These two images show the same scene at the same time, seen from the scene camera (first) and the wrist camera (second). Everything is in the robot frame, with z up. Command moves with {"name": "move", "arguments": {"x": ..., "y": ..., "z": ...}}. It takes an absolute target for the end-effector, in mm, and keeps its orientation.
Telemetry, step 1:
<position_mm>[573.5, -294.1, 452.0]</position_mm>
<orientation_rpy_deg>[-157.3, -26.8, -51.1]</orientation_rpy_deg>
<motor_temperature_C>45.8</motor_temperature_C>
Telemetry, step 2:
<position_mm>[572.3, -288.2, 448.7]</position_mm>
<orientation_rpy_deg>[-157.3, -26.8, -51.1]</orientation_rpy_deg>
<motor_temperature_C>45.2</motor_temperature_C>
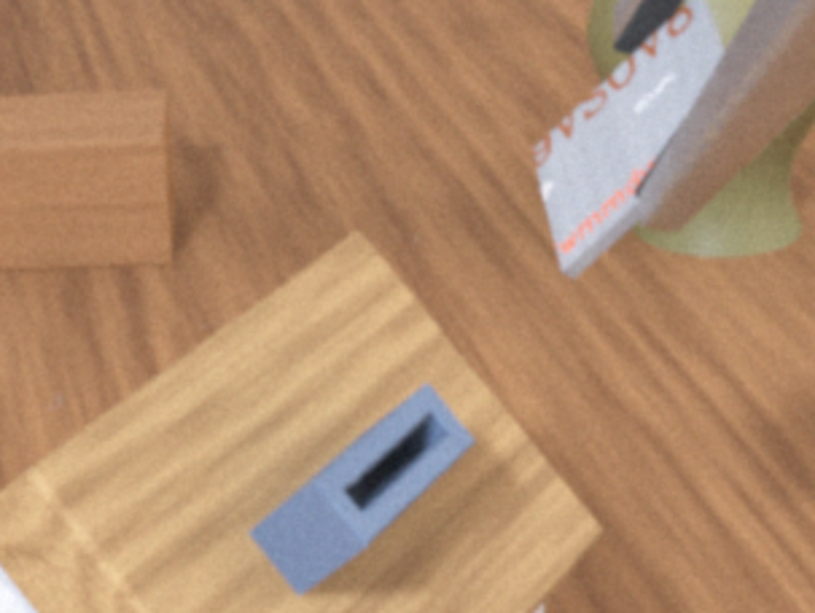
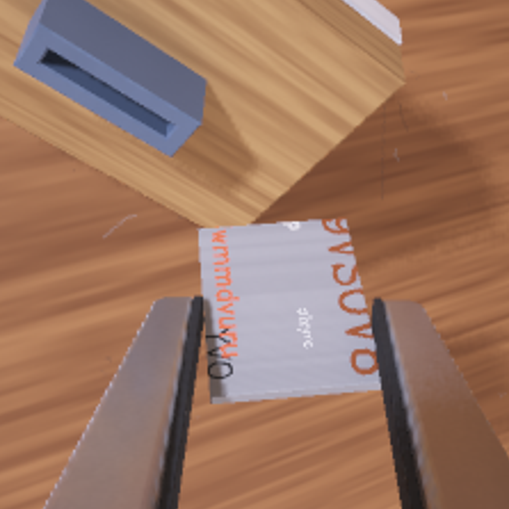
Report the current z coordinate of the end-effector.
448.7

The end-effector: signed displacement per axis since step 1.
[-1.2, 5.9, -3.3]
